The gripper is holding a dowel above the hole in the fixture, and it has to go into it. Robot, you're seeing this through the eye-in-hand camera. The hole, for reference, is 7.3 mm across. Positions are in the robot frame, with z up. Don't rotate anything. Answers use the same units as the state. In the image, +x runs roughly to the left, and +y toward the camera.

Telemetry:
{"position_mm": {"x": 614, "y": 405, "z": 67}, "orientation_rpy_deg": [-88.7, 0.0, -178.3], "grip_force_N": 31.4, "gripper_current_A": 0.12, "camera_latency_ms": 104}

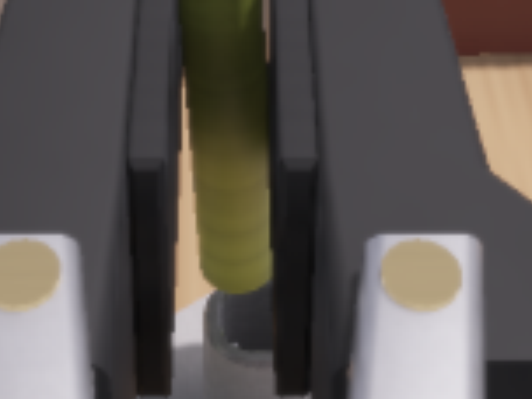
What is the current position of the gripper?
{"x": 614, "y": 405, "z": 67}
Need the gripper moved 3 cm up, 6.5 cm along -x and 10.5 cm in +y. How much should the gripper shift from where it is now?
{"x": -65, "y": 105, "z": 30}
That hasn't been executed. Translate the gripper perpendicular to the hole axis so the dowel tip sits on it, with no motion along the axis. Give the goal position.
{"x": 612, "y": 408, "z": 67}
